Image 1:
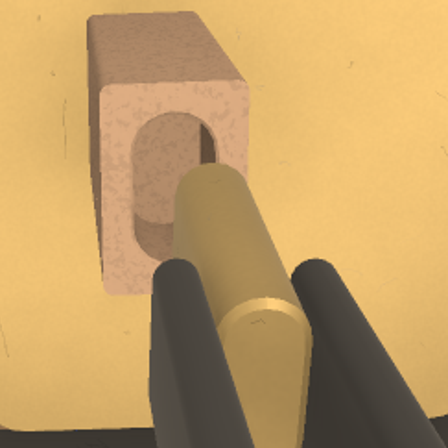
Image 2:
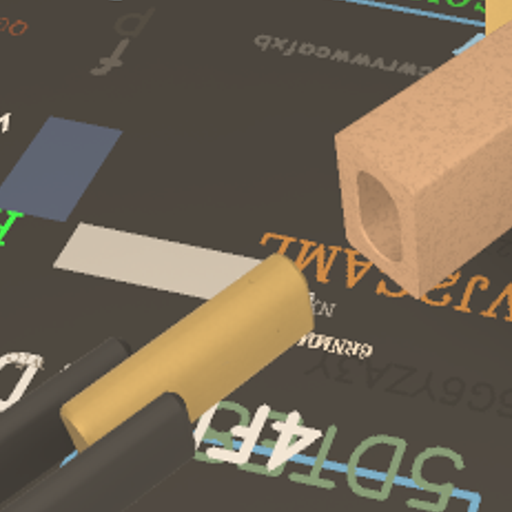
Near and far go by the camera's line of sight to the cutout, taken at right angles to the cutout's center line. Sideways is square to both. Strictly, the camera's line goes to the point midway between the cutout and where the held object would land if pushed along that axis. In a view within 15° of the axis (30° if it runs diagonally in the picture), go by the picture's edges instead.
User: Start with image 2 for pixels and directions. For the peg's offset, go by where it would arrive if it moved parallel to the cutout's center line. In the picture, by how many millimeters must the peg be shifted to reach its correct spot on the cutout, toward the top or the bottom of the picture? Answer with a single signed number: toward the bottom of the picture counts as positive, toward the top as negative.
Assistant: -1.7 mm
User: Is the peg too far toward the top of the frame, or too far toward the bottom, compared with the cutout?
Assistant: Too far toward the bottom
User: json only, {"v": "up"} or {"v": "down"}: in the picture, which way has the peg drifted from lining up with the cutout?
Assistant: {"v": "down"}
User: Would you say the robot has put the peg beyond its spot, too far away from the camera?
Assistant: No
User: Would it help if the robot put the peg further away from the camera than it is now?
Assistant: Yes
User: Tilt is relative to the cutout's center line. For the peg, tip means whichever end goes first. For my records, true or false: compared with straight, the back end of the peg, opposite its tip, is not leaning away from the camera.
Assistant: False
